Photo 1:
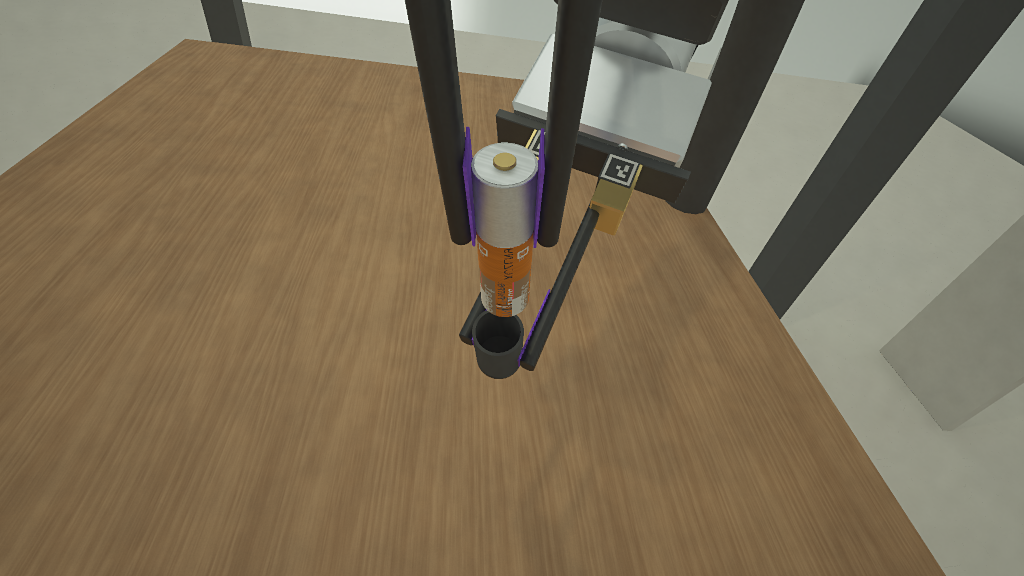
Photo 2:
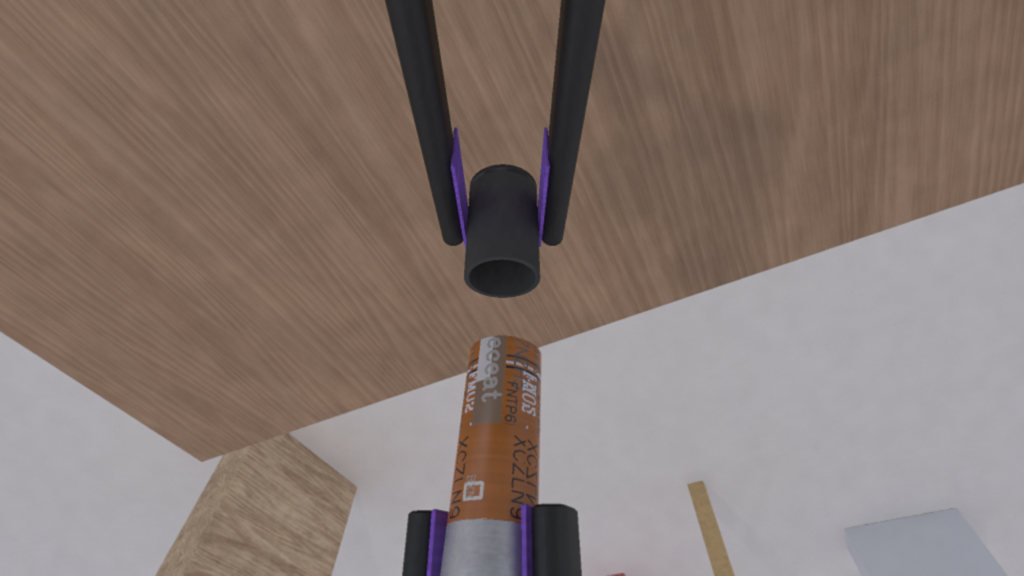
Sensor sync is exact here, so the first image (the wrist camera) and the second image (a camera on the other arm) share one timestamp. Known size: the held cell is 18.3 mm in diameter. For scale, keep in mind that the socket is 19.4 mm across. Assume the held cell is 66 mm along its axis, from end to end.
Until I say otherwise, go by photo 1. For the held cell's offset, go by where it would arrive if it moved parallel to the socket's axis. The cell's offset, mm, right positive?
3 mm
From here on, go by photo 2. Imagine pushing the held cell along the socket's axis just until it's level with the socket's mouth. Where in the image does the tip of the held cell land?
[506, 269]
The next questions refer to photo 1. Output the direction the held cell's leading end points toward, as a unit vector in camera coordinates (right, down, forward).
[-0.01, 0.57, 0.82]
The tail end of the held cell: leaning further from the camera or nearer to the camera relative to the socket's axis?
further
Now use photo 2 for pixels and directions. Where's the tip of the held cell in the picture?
[505, 354]
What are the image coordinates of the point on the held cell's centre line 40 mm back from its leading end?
[492, 527]
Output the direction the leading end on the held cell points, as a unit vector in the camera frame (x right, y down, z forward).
[0.06, -0.78, 0.62]
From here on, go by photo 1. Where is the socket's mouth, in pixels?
[498, 331]
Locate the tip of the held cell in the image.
[505, 297]
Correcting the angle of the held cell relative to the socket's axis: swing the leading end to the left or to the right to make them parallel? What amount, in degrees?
0°
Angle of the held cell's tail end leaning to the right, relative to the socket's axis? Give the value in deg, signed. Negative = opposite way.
0
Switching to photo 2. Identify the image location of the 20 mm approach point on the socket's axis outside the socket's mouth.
[501, 341]
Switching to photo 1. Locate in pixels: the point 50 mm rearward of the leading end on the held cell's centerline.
[504, 203]
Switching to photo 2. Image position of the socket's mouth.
[502, 278]
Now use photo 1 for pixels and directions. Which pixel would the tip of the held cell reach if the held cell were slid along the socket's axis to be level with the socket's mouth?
[505, 322]
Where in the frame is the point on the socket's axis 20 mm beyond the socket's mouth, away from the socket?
[497, 312]
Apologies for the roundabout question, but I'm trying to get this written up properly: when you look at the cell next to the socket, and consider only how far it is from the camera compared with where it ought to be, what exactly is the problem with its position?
It's too far from the camera
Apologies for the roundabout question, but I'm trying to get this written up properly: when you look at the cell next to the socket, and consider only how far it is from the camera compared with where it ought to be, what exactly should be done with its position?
Move it closer to the camera
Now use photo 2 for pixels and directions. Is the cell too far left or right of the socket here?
right
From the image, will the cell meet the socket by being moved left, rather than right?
Yes
